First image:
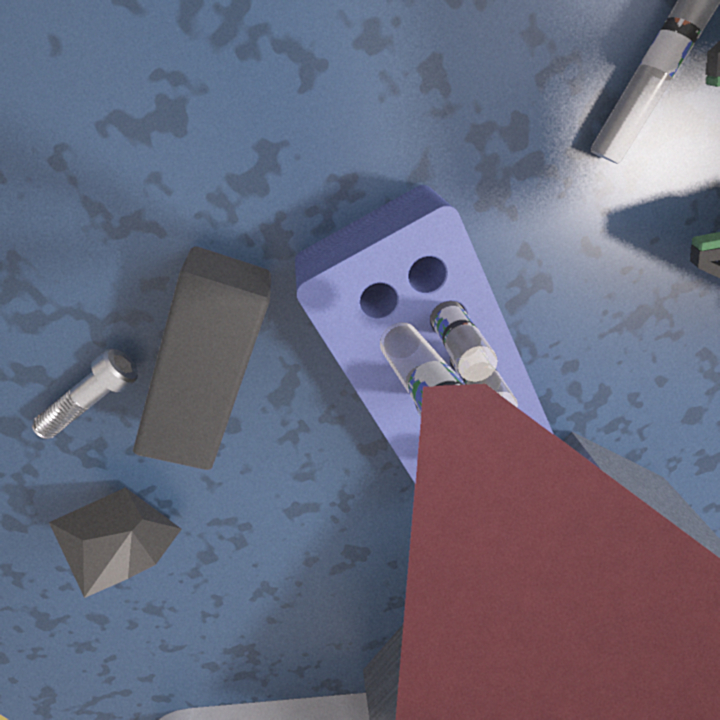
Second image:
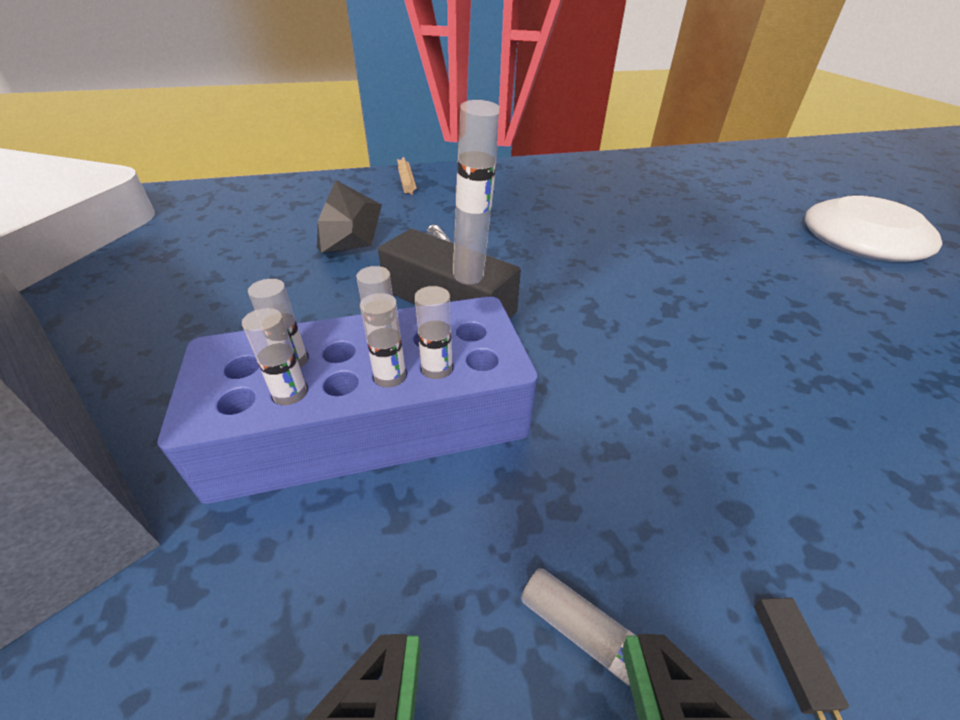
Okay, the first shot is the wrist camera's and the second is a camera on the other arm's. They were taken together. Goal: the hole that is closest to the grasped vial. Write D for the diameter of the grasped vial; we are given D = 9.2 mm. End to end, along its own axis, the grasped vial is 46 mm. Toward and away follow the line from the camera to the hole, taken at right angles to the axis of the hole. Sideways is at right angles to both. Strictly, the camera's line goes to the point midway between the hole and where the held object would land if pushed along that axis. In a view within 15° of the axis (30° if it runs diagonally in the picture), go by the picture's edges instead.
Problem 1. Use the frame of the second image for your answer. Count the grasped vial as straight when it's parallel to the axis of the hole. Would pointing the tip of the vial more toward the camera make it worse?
No
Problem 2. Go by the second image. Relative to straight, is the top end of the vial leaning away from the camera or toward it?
It leans 6.1 degrees toward the camera.
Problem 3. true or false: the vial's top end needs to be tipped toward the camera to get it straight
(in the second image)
false
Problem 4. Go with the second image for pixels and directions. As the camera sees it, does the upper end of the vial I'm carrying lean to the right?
Yes
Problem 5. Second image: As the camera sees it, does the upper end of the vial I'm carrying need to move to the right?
No
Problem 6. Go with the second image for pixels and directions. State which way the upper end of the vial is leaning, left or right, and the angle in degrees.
Right, 3.7 degrees
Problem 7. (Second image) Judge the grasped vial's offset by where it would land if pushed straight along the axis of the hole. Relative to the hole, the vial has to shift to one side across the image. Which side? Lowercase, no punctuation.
right
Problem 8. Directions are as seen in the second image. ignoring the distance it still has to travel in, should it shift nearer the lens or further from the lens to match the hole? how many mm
further from the lens, 0.9 mm
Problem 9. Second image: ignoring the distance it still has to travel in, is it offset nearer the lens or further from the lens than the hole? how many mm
nearer the lens, 0.9 mm
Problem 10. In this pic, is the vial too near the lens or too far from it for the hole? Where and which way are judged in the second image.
Too near
